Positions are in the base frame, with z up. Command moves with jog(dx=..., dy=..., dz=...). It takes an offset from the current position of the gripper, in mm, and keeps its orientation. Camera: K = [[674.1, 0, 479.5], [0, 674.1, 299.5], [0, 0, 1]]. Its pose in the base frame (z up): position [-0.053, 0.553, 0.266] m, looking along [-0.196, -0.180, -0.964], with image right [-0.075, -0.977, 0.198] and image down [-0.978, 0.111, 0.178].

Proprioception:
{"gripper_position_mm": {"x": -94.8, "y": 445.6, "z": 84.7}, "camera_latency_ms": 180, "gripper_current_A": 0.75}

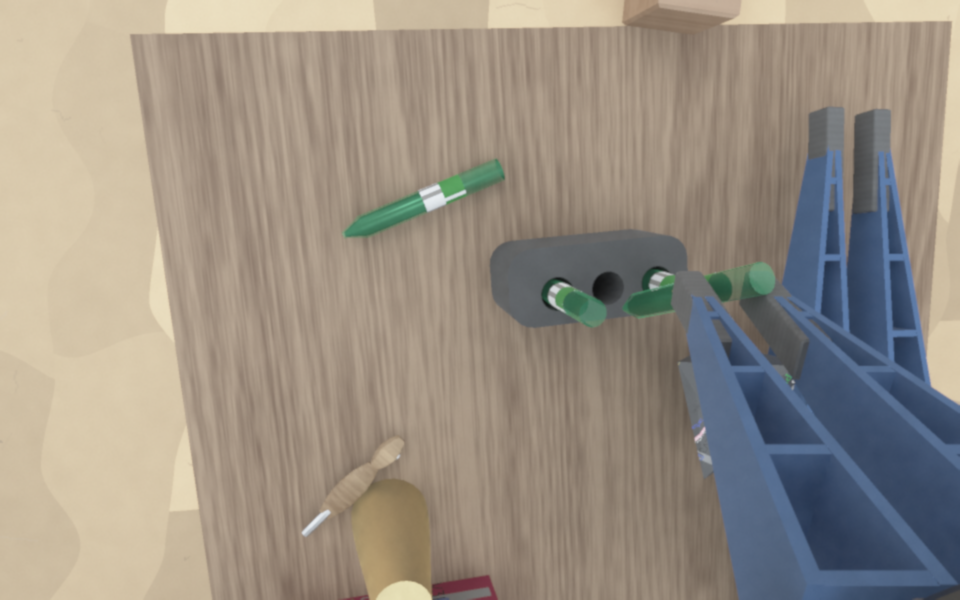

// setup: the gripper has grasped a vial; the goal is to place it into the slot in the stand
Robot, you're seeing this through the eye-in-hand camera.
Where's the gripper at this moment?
{"x": -94.8, "y": 445.6, "z": 84.7}

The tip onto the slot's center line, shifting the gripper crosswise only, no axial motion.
jog(dx=6.4, dy=2.7, dz=0.0)
